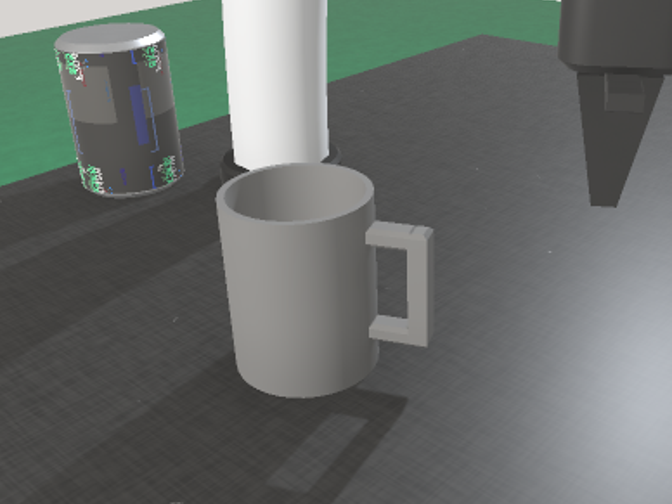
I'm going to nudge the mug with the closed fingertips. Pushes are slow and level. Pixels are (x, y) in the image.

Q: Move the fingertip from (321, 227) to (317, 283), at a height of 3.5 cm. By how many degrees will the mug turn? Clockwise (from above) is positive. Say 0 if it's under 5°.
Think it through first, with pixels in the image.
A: In the image, it goes mostly down.
The center of mass is at (315, 289). Projected to the push's height, it's at (315, 295).
The push's line passes through the center of mass.
Pushing down, through the center of mass, slides it with almost no turn.
Answer: 0
